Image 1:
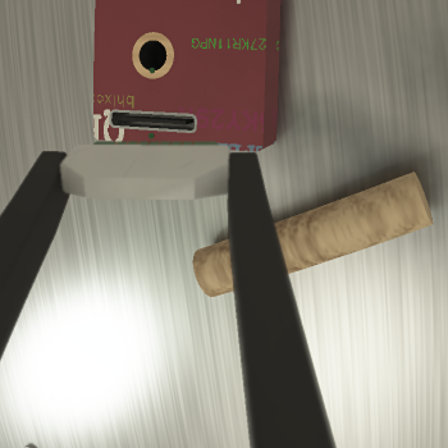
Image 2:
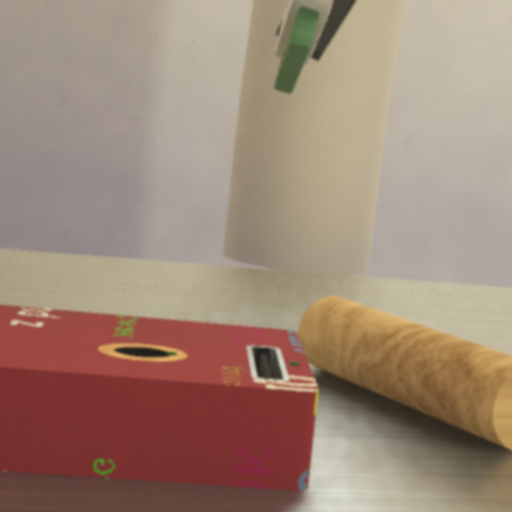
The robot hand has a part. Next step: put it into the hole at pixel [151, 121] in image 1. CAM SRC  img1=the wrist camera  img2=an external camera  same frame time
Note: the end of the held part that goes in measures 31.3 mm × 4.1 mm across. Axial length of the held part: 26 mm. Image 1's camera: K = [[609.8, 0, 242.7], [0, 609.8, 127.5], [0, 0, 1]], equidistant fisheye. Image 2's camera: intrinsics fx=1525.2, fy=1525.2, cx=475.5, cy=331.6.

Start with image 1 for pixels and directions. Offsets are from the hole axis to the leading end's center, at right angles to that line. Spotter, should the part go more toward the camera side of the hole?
No

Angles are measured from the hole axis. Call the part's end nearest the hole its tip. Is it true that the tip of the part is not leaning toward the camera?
Yes

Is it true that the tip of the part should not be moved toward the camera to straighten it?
No

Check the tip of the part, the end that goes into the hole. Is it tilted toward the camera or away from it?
Away from it

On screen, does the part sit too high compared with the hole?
No

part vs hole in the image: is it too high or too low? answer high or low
low

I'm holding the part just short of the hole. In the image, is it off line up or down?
down

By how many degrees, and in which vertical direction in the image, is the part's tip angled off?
14° up
